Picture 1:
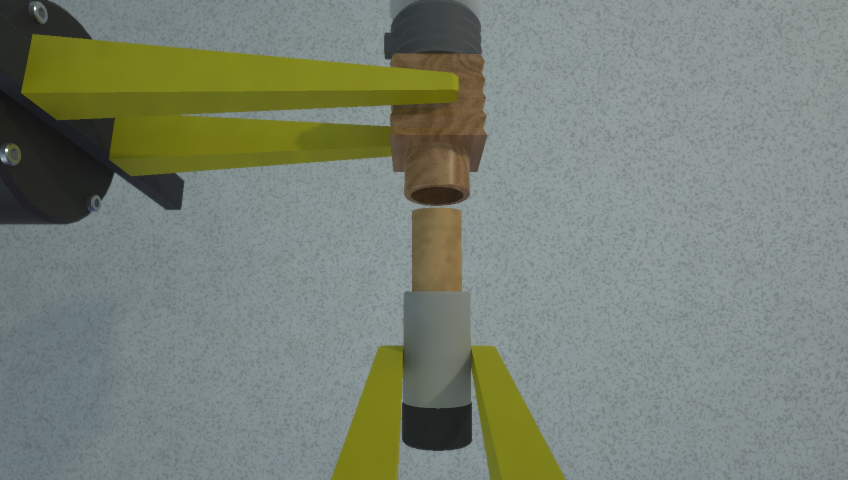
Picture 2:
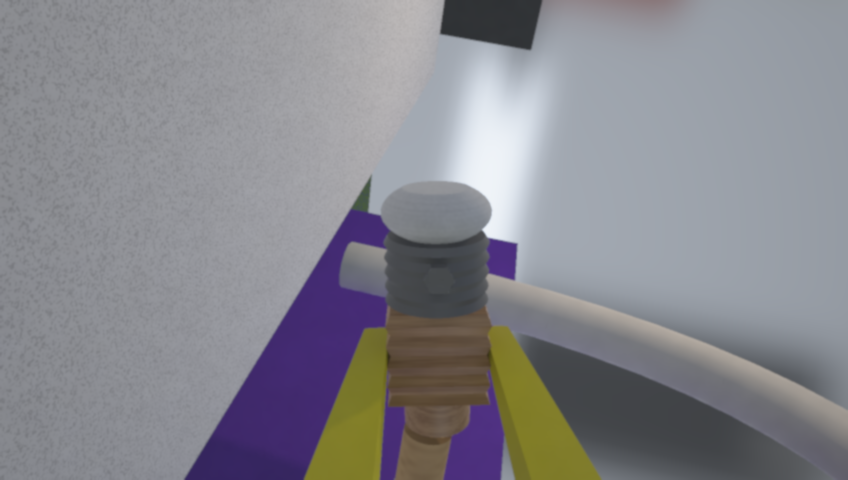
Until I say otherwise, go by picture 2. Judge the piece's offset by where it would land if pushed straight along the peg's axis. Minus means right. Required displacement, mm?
1.7 mm
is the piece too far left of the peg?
no
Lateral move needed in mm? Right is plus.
-1.7 mm
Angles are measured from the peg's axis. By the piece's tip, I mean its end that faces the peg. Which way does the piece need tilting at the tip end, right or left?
Left
